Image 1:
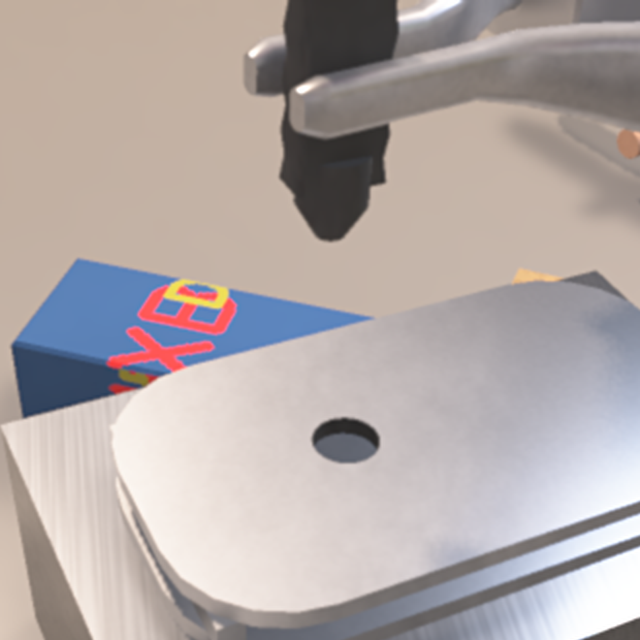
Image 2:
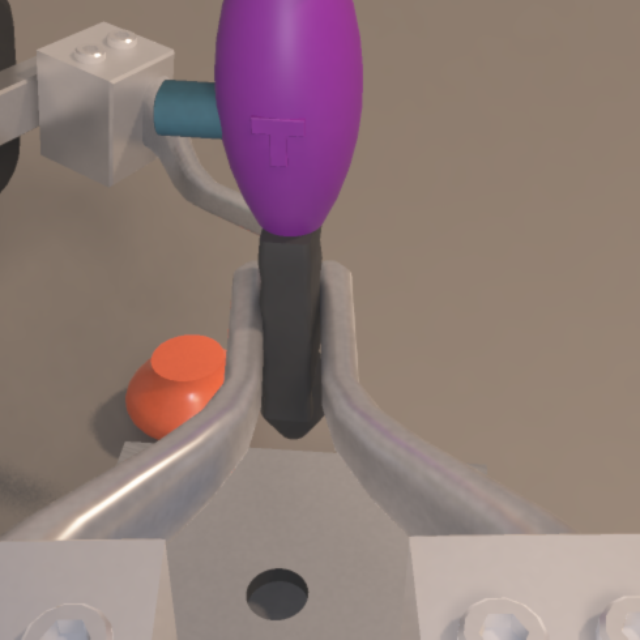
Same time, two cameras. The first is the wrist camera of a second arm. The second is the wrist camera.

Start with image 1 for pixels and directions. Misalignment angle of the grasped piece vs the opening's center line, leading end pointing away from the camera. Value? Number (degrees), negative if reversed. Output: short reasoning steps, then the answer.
If it were straight, the grasped piece would be seen about 57° from end-on
It's seen about 59° from end-on
Its tail end leans 59 - 57 = 2° away from the camera, so its leading end points toward the camera
Final answer: -2
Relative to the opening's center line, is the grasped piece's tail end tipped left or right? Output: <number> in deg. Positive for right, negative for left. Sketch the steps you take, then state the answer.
Leading end at x=329, y=233
20 mm back along its center line: x=341, y=25
If it were straight, that would be at x=339, y=28
The difference has a component of 1.8 px right
At about 12.0 px/mm, that's 1.8 / 12.0 = 0.2 mm
Its tail end leans asin(0.2 / 20) = 1° that way, so its leading end points left
Final answer: 1
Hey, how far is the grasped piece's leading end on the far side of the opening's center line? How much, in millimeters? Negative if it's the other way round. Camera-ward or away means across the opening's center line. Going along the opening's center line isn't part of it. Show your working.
Image 1: leading end at x=329, y=233, opening at x=346, y=440
Image 2: leading end at x=293, y=429, opening at x=277, y=593
Let g be the gap along the axis, d the offset away from image 1's camera, and s the offset to the right in image 1
s ≈ -2.8 mm
In image 1 it looks 19.3 mm out along the axis: 0.74 g + 0.67 d + 0.01 s = 19.3
In image 2 it looks 16.3 mm out along the axis: 0.62 g - 0.5 d - 0.61 s = 16.3
Solving: g = 24.8 mm, d = 1.5 mm
Final answer: 1.5
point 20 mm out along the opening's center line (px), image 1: x=356, y=285
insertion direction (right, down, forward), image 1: [-0.05, 0.73, 0.68]
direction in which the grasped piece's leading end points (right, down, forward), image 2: [-0.01, 0.82, 0.57]
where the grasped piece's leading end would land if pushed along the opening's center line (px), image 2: x=300, y=582
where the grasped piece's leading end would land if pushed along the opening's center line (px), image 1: x=320, y=430
